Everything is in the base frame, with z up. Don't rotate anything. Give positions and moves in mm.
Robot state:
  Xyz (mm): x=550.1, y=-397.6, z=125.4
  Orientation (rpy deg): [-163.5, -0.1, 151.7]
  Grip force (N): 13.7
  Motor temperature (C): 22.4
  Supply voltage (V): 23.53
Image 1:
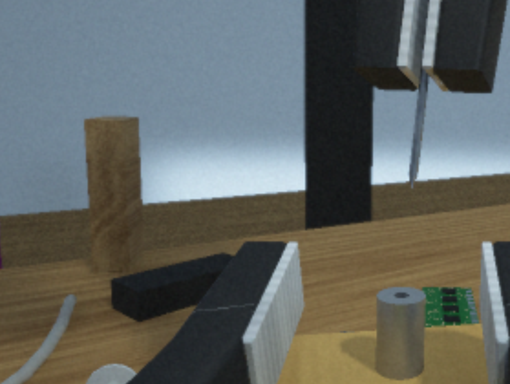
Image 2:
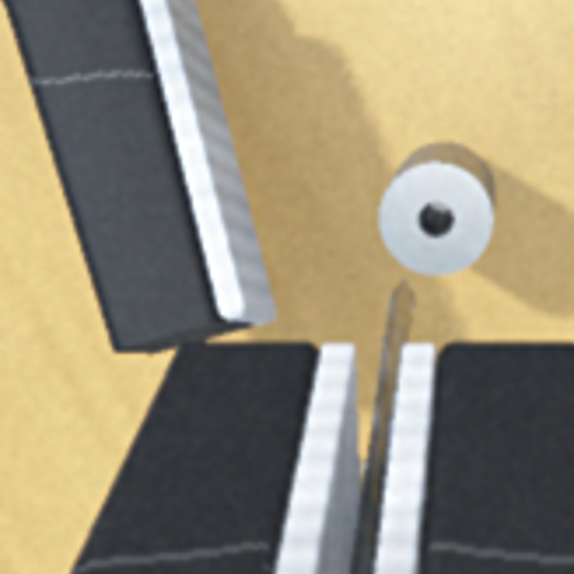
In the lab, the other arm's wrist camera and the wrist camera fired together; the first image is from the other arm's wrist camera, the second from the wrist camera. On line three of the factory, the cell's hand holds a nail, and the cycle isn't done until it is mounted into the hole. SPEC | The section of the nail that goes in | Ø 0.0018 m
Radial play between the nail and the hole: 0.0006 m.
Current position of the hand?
x=550.1, y=-397.6, z=125.4
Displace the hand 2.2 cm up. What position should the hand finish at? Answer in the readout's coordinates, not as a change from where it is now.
x=550.1, y=-397.6, z=147.4
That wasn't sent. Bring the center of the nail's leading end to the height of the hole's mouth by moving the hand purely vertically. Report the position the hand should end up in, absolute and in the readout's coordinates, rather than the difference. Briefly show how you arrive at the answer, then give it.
Now at x=550.1, y=-397.6, z=125.4
Move by x=0.0, y=0.0, z=-21.5
x: 550.1 + 0.0 = 550.1
y: -397.6 + 0.0 = -397.6
z: 125.4 - 21.5 = 103.9
=> x=550.1, y=-397.6, z=103.9
